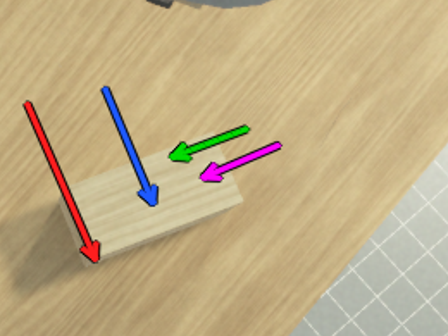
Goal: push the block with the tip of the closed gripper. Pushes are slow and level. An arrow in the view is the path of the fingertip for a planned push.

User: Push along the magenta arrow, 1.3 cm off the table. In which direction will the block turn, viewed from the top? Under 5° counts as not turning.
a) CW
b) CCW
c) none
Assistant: c

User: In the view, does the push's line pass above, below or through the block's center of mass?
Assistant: Through it

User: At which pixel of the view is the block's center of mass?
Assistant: (147, 200)

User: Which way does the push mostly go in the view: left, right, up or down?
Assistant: left

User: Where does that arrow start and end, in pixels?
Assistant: From (278, 145) to (204, 177)
